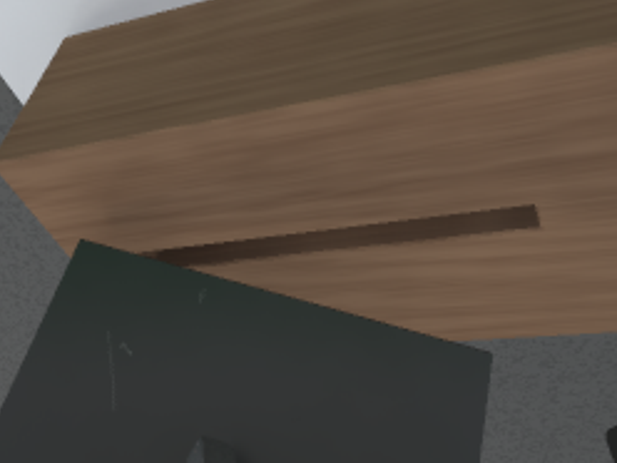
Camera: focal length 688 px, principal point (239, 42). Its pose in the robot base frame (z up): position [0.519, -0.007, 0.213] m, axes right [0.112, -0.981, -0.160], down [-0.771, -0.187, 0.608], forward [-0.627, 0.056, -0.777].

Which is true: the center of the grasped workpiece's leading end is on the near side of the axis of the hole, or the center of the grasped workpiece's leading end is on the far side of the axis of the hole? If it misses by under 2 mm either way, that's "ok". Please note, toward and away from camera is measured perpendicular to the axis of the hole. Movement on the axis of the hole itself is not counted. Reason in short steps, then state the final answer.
Leading end at (265, 293), hole at (321, 242)
Gap along the axis ≈ 10.4 mm
Pushed straight in, it lands at (274, 236)
Its miss has a component of 1.3 px to the far side
Scale that way ≈ 3.78 px/mm
Offset = 1.3 / 3.78 = 0.3 mm
Final answer: ok

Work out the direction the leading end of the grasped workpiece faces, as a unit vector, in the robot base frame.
[0.32, -0.14, -0.94]

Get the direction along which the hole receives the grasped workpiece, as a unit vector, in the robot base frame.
[0.00, 0.00, -1.00]

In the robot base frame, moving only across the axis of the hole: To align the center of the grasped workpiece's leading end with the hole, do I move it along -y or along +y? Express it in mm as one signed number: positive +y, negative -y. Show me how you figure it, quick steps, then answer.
Move right ≈ 7.7 mm, along [0.10, -1.00, 0.00]
Move to the far side ≈ -0.3 mm, along [-1.00, -0.10, 0.00]
y: 7.7 × -1.0 + -0.3 × -0.1 = -7.7 mm
Final answer: -7.7

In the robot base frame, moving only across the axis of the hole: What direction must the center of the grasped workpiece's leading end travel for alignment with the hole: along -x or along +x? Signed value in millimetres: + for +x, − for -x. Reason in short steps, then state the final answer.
Move right ≈ 7.7 mm, along [0.10, -1.00, 0.00]
Move to the far side ≈ -0.3 mm, along [-1.00, -0.10, 0.00]
x: 7.7 × 0.1 + -0.3 × -1.0 = 1.1 mm
Final answer: 1.1

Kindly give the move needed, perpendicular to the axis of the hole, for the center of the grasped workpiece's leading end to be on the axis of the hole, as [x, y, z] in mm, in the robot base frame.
[1.1, -7.6, 0.0]

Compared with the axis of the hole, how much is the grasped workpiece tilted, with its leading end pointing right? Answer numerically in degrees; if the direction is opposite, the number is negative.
9

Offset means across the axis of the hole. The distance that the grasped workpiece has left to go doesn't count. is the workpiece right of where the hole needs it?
no

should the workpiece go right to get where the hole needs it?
yes

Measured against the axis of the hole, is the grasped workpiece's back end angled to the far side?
yes

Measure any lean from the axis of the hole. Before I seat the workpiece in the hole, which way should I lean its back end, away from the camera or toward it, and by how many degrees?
Toward the camera, by 18 degrees.

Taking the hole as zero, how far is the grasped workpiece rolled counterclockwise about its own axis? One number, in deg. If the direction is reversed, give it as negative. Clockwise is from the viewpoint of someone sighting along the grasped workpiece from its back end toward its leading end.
-14

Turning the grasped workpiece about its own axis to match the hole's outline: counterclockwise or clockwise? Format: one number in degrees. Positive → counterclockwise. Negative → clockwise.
14
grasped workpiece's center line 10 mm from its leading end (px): (245, 361)
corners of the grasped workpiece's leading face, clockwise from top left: (80, 238), (493, 352), (491, 360), (90, 248)
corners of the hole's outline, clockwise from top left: (139, 253), (535, 205), (540, 228), (152, 271)
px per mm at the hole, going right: 6.3
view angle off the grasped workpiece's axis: 76°
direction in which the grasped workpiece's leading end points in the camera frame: [0.32, -0.79, 0.52]
